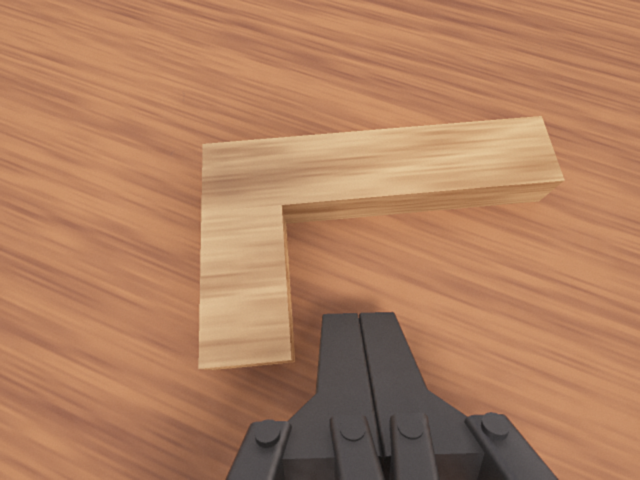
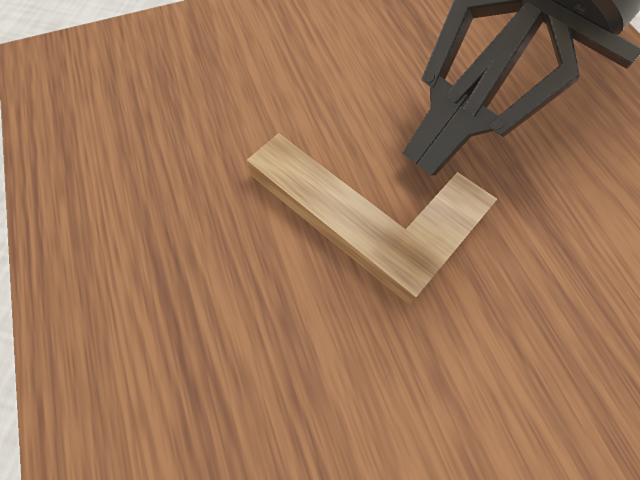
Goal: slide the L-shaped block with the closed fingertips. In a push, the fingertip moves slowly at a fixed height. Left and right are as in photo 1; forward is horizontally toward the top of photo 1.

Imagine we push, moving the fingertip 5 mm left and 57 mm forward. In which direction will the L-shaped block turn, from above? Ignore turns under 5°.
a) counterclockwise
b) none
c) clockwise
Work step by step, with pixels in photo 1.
The push goes from (358, 329) to (338, 151).
In photo 1, it goes mostly up.
The center of mass is at (342, 203).
The push's line passes through the center of mass.
Pushing up, through the center of mass, slides it with almost no turn.
Answer: b

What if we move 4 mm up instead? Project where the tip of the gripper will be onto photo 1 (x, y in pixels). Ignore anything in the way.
(361, 327)

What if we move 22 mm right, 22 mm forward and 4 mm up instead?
(433, 249)
